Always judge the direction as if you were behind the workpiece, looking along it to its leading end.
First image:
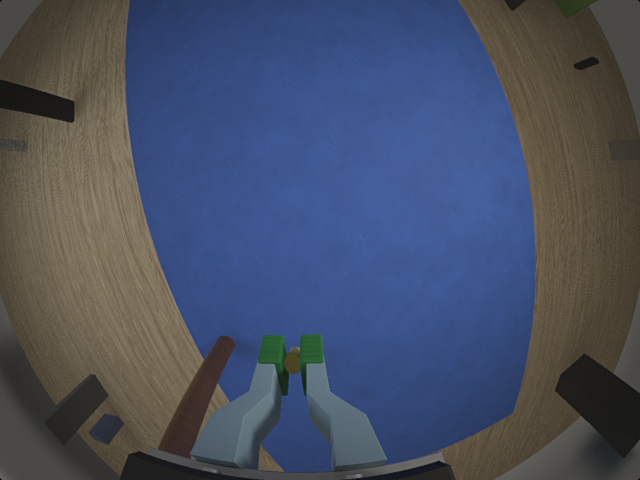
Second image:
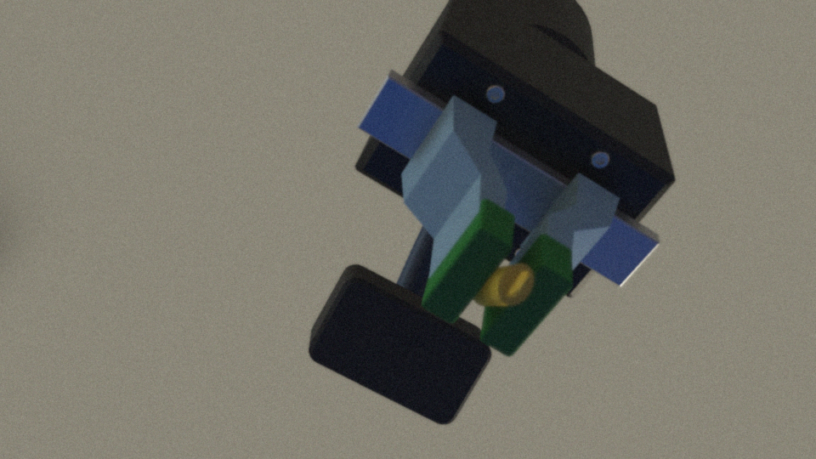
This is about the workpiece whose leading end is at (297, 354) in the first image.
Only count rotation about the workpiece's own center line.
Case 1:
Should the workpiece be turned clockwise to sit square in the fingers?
yes
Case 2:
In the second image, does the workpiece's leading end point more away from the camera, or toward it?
toward
